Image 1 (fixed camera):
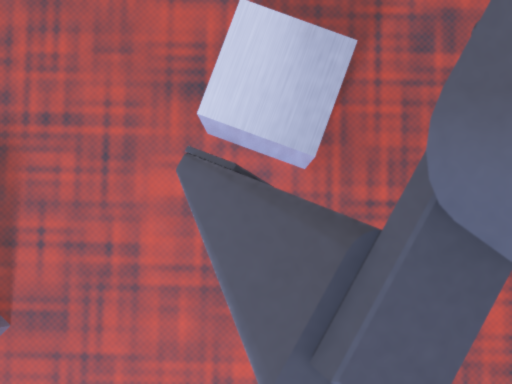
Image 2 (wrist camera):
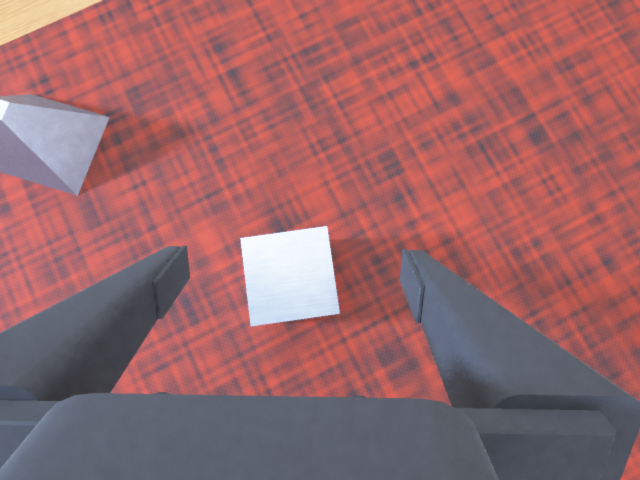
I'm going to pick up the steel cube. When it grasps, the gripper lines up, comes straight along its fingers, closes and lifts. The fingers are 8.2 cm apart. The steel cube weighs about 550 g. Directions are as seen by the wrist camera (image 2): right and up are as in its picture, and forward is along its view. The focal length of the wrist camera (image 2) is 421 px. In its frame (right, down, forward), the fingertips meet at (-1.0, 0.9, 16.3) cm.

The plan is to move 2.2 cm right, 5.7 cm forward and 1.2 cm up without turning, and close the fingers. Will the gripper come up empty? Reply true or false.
true
